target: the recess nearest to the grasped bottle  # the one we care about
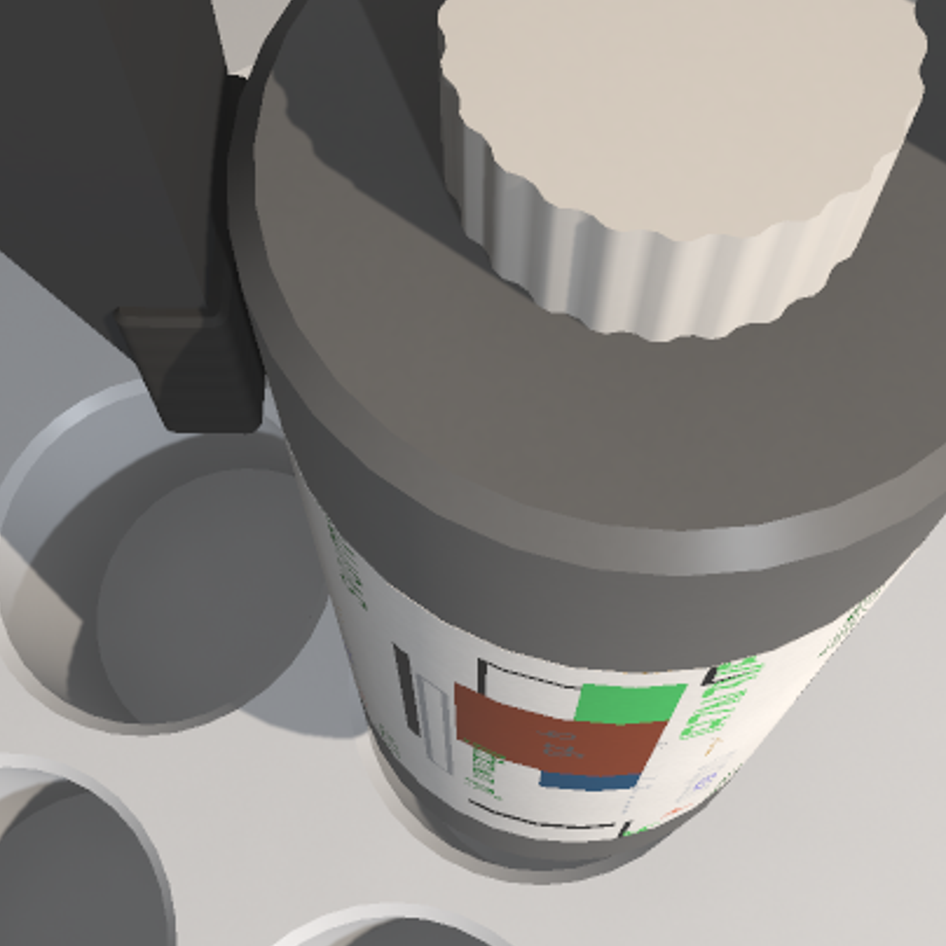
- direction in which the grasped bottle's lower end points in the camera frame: [-0.02, 0.44, 0.90]
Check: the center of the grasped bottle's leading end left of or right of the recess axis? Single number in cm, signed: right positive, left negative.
0.5
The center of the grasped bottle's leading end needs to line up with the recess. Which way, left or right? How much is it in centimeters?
0.5 cm left
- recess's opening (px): [539, 680]
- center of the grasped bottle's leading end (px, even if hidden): [561, 648]
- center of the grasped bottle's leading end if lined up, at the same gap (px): [522, 644]
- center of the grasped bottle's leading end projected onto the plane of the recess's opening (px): [573, 683]
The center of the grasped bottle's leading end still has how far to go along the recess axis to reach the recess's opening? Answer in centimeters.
Hard to tell when looking along the axis: probably 1.7 to 4.3 cm. A look from the side would settle it.
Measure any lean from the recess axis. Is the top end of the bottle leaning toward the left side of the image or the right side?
Right side
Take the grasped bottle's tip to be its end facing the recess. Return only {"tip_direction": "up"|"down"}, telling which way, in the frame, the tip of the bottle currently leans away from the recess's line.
{"tip_direction": "down"}
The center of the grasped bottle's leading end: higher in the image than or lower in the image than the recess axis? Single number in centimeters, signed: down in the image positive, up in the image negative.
0.1
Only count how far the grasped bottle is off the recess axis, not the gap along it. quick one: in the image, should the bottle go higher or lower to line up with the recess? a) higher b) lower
a
